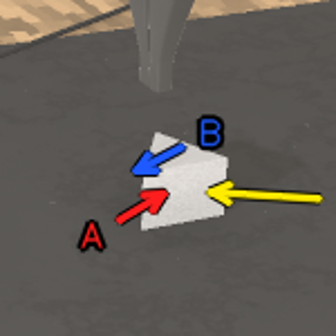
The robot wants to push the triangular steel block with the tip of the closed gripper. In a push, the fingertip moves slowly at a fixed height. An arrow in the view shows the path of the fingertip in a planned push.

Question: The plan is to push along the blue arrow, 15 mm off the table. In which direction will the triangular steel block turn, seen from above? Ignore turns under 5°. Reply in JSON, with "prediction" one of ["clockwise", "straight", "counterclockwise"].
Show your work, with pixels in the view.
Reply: The push goes from (181, 147) to (136, 170).
In the view, it goes mostly left.
The center of mass is at (174, 182).
The push's line passes above the center of mass.
Pushing left, above the center of mass, turns it counterclockwise.
Answer: {"prediction": "counterclockwise"}
